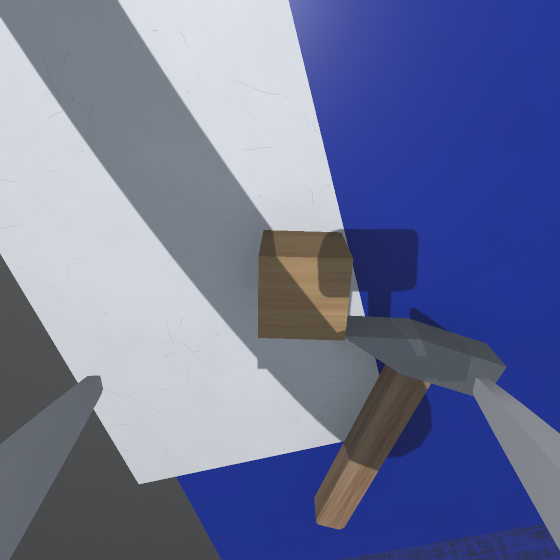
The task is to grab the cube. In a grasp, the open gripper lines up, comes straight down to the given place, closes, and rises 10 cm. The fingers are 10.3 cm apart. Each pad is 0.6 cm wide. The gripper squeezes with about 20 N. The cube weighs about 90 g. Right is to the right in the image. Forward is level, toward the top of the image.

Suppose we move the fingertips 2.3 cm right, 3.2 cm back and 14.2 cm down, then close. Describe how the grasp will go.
It's held firmly, and lifts cleanly.

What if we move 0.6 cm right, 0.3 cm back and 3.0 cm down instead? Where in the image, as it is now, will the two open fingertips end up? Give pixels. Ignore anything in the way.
(157, 336) and (452, 338)

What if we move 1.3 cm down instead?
(119, 356) and (455, 357)

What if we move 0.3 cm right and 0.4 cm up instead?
(105, 390) and (492, 393)

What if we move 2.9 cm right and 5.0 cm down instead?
(229, 303) and (493, 304)

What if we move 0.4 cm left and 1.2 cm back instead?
(95, 416) and (451, 419)

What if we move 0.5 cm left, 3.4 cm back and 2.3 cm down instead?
(132, 418) and (415, 421)

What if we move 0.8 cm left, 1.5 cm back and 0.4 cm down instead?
(89, 412) and (431, 414)
